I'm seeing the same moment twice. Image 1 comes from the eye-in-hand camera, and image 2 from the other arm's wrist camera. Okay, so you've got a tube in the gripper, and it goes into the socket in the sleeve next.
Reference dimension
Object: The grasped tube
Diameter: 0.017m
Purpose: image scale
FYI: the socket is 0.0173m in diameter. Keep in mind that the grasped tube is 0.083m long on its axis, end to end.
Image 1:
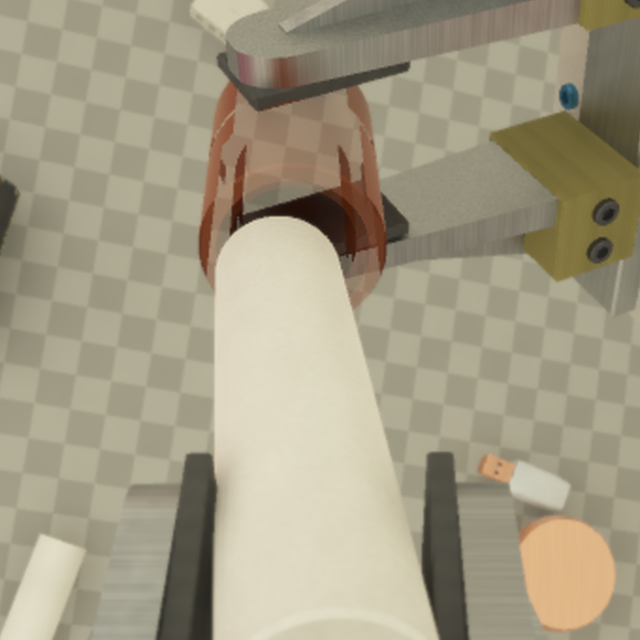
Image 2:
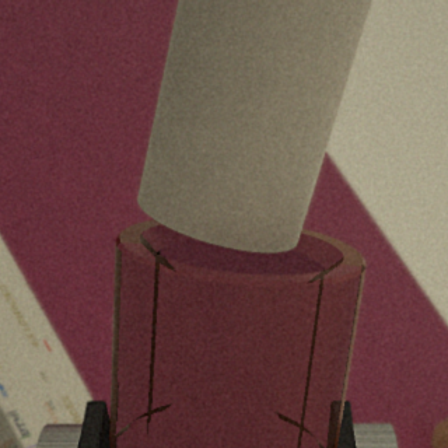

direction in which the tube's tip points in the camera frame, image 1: [-0.10, -0.50, 0.86]
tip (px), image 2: [218, 218]
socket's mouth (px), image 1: [293, 251]
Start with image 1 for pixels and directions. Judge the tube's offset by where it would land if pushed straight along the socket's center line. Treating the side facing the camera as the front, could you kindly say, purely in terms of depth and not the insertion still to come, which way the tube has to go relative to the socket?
Toward the front
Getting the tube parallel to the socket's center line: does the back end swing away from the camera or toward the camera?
away
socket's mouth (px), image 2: [242, 245]
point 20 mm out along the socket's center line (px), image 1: [293, 335]
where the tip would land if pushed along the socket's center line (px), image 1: [278, 269]
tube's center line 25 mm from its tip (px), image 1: [288, 356]
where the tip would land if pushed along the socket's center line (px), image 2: [217, 237]
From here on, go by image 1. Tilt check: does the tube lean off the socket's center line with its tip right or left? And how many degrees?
left, 3 deg
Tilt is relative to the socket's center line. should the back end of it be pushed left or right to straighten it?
left
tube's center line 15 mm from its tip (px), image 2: [257, 68]
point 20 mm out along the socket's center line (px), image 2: [262, 30]
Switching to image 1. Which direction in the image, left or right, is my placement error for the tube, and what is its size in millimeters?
Left, 2 mm
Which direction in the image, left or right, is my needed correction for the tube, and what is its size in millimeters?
Right, 2 mm
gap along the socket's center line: 2 mm
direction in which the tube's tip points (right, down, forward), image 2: [-0.26, 0.84, 0.47]
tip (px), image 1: [278, 277]
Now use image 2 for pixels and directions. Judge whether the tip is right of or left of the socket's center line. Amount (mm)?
left, 3 mm
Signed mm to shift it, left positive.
-3 mm
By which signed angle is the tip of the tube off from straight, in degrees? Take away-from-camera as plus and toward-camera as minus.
+4°
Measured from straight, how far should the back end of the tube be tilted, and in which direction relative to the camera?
4°, away from the camera
